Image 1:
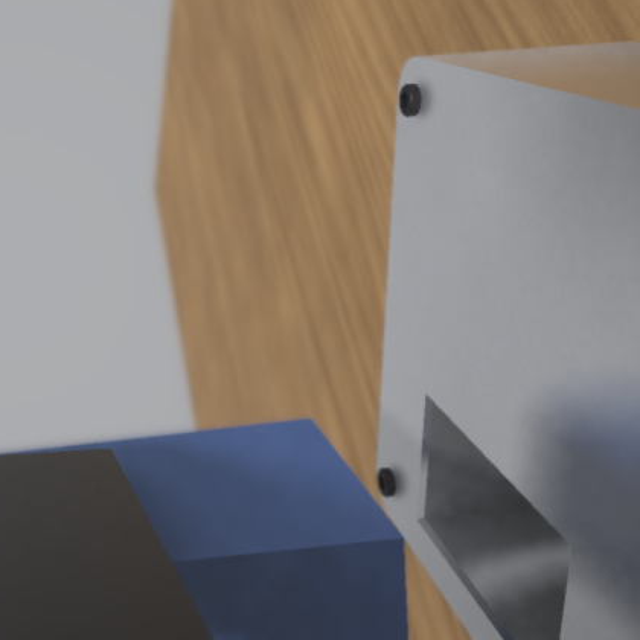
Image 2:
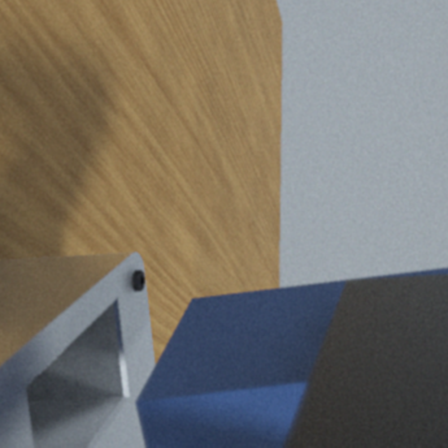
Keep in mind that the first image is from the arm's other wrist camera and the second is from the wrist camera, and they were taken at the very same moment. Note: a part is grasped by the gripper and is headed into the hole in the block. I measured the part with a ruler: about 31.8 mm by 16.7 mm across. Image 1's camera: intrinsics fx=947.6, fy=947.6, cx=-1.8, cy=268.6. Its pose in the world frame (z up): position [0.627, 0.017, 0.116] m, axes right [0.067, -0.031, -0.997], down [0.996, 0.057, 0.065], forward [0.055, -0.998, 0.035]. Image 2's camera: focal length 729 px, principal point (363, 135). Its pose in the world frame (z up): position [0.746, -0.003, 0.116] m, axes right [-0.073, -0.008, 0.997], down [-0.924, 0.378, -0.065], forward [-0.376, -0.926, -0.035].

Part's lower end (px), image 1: (354, 534)
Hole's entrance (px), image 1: (480, 530)
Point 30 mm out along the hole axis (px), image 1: (224, 544)
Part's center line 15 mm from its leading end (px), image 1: (226, 548)
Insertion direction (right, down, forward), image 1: [1.00, -0.06, -0.03]
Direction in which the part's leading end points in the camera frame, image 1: [0.99, -0.12, -0.06]
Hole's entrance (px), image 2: (85, 392)
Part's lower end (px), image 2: (177, 391)
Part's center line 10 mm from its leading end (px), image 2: (239, 383)
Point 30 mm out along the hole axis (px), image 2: (273, 382)
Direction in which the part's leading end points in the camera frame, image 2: [-0.99, 0.13, 0.04]
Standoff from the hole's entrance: 14.7 mm
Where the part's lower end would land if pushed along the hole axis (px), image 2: (85, 396)
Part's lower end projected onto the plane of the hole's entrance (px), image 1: (481, 527)

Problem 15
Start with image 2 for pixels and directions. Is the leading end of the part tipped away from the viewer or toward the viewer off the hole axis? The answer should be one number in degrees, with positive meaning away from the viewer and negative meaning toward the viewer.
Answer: 1

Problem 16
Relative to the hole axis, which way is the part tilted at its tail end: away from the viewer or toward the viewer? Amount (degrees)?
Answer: 1° toward

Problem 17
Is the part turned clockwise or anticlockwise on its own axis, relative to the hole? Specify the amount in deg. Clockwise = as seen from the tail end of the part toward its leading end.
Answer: 5° anticlockwise

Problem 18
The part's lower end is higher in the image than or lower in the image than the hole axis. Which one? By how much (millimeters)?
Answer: 0.5 mm lower

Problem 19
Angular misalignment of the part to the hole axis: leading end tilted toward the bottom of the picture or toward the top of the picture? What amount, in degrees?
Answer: 3° down

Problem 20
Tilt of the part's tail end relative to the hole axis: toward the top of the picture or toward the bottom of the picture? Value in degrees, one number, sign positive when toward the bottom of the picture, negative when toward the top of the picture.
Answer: -3

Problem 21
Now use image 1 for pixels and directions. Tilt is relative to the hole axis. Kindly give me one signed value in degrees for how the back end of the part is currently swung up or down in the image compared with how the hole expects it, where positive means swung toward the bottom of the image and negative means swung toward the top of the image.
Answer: +3°

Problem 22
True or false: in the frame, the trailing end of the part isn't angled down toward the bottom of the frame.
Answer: False
